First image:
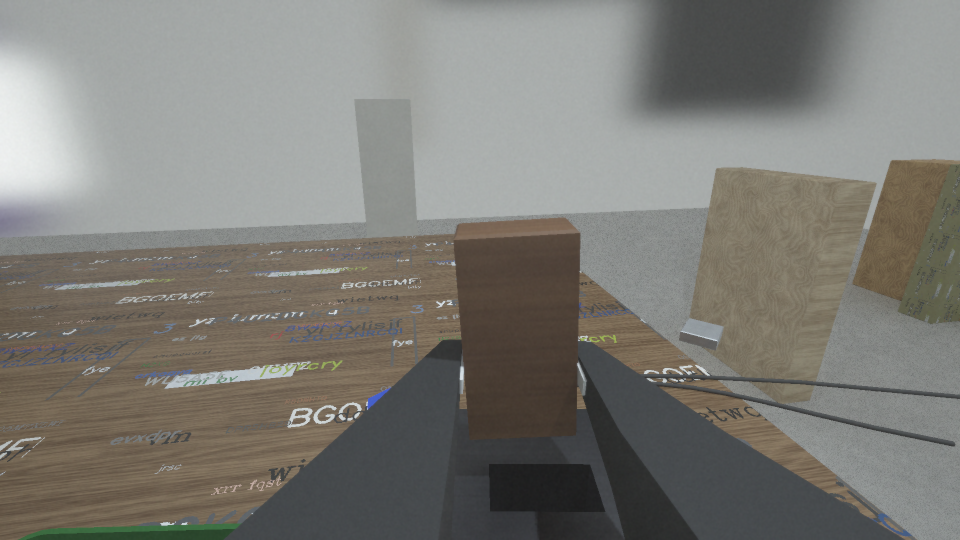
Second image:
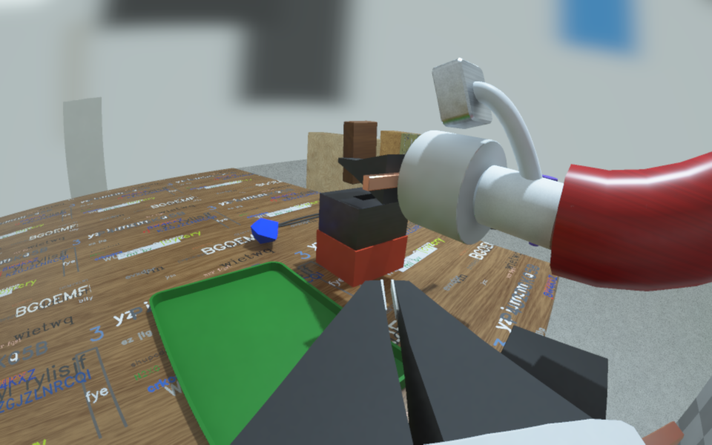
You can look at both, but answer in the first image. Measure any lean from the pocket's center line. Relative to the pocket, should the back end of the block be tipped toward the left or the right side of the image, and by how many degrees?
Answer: Toward the right side, 3 degrees
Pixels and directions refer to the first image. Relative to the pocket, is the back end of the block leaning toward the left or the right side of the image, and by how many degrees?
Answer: Toward the left side, 3 degrees
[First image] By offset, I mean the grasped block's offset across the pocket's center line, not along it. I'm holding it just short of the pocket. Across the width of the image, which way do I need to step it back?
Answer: To the right.
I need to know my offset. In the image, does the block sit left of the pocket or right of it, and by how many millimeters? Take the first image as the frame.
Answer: Left of it, 7 mm
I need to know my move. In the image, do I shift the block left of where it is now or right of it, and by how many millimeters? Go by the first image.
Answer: Right of it, 7 mm
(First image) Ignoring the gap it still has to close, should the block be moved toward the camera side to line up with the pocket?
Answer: Yes
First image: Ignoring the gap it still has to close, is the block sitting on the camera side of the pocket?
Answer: No
